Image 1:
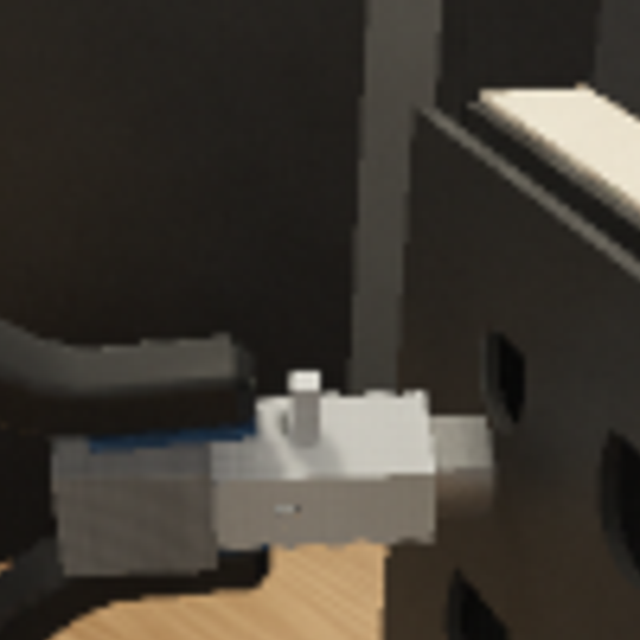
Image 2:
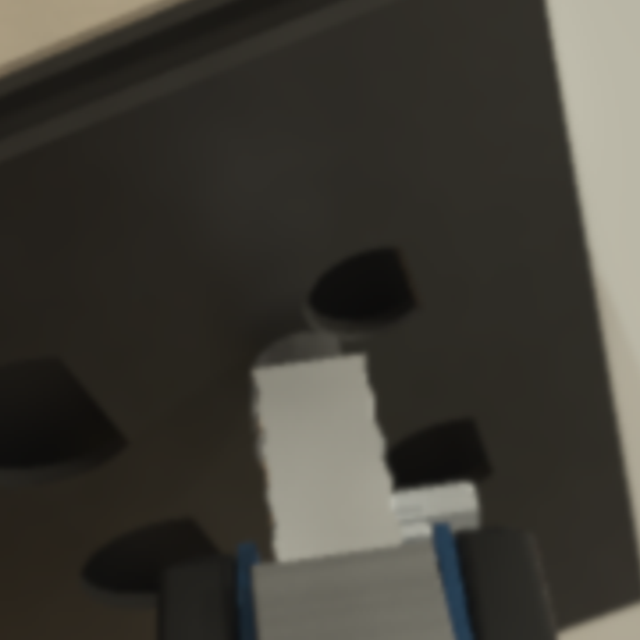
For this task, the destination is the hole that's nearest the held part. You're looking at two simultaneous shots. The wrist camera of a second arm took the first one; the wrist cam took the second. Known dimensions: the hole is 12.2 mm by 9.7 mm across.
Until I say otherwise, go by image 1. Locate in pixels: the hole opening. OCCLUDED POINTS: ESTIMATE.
[501, 373]

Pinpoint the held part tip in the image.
[489, 463]

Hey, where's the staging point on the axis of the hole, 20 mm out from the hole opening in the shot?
[330, 388]

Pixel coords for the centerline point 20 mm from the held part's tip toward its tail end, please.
[308, 471]

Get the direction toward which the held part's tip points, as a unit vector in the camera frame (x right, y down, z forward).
[1.00, -0.05, 0.04]

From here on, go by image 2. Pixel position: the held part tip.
[307, 375]

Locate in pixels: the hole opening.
[371, 295]

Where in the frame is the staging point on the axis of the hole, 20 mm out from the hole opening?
[435, 471]

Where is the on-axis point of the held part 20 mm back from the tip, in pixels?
[332, 526]

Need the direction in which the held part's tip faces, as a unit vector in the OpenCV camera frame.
[-0.13, -0.67, 0.73]

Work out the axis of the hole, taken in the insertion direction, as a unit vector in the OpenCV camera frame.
[-0.26, -0.81, 0.53]

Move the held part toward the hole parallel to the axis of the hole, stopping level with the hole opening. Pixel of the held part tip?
[301, 354]

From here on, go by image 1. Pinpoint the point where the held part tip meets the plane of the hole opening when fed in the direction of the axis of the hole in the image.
[511, 461]

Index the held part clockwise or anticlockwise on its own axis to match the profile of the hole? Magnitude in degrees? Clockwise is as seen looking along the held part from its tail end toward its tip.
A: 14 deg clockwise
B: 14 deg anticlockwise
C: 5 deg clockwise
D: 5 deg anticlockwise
B

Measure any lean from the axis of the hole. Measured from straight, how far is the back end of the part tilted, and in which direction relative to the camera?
15°, away from the camera

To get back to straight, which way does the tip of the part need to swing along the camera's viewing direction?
Away from the camera

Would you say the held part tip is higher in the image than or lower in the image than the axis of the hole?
Lower

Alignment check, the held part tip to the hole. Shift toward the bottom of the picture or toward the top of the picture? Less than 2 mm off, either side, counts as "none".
Up

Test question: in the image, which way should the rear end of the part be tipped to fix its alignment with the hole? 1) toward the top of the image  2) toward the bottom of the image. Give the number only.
2

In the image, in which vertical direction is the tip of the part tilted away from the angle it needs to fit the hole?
Down

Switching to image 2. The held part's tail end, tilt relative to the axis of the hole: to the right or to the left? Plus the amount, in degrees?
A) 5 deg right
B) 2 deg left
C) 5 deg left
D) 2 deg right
C

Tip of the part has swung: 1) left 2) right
2
